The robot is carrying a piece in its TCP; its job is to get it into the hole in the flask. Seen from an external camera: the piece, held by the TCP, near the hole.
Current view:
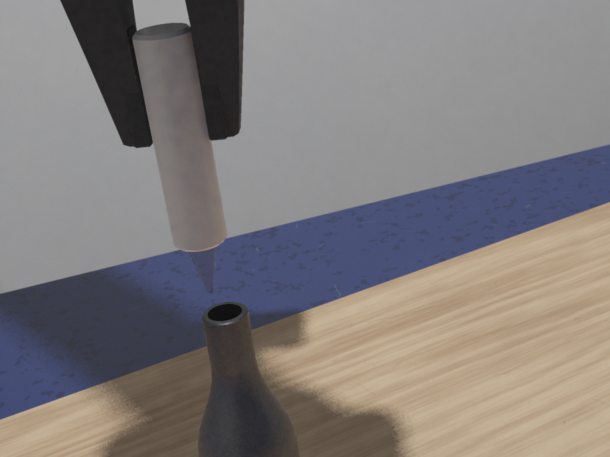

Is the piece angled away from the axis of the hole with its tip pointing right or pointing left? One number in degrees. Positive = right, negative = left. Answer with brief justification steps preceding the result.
Tip at (210, 292)
50 mm back along its center line: (179, 124)
If it were straight, that would be at (180, 123)
The difference has a component of 1.0 px left
At about 3.86 px/mm, that's 1.0 / 3.86 = 0.3 mm
Its rear end leans asin(0.3 / 50) = 0° that way
Answer: 0

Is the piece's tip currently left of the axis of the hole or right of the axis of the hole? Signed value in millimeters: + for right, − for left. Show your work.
Tip at (210, 292), hole at (224, 312)
Gap along the axis ≈ 6.9 mm
Pushed straight in, it lands at (214, 313)
Its miss has a component of 10.6 px left
Scale that way ≈ 3.51 px/mm
Offset = 10.6 / 3.51 = 3.0 mm
Answer: -3.0

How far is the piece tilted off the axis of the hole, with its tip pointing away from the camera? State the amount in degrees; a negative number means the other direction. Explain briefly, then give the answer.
If it were straight, the piece would be seen about 64° from end-on
It's seen about 62° from end-on
Its rear end leans 64 - 62 = 2° towards the camera, so its tip points away from the camera
Answer: 2

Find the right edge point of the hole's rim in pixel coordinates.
(241, 309)

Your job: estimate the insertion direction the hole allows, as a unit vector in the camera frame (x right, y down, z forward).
[0.12, 0.91, 0.40]

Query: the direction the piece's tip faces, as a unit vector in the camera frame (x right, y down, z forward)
[0.12, 0.90, 0.41]

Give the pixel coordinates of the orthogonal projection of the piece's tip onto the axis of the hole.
(221, 291)
